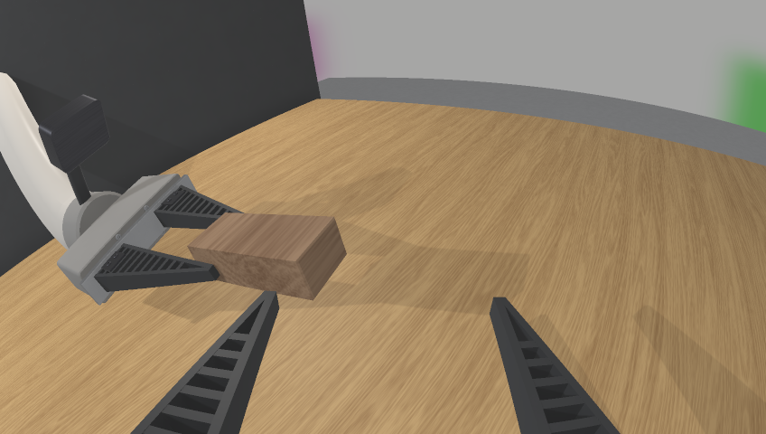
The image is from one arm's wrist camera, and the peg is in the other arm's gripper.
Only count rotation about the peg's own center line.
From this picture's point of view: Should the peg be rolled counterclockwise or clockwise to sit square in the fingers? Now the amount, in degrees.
Counterclockwise, 7°
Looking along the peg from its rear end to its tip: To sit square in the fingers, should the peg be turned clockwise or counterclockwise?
Clockwise
